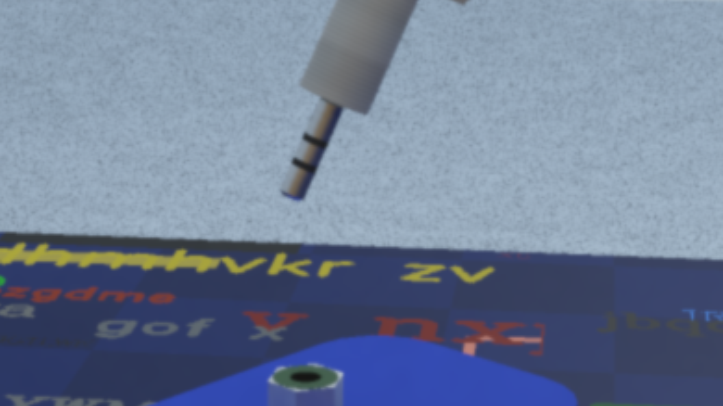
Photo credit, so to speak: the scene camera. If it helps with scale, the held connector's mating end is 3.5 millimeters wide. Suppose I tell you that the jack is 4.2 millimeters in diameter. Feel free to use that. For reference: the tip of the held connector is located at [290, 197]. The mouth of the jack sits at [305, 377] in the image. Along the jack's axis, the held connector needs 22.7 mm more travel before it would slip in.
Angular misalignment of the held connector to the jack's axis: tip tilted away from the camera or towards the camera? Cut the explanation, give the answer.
towards

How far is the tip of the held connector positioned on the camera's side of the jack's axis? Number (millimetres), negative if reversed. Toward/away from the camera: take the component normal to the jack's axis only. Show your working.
Tip at [290, 197], jack at [305, 377]
Gap along the axis ≈ 22.7 mm
Pushed straight in, it lands at [290, 360]
Its miss has a component of 16.4 px away from the camera
Scale that way ≈ 2.66 px/mm
Offset = 16.4 / 2.66 = 6.2 mm
Answer: -6.2

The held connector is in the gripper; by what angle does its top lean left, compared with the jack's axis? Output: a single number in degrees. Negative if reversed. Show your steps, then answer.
Tip at [290, 197]
20 mm back along its center line: [351, 57]
If it were straight, that would be at [289, 47]
The difference has a component of 62.1 px right
At about 7.73 px/mm, that's 62.1 / 7.73 = 8.0 mm
Its top leans asin(8.0 / 20) = 24° that way, so its tip points left
Answer: -24
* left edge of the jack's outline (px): [289, 377]
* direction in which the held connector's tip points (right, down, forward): [-0.40, 0.91, 0.08]
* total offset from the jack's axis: 6.5 mm
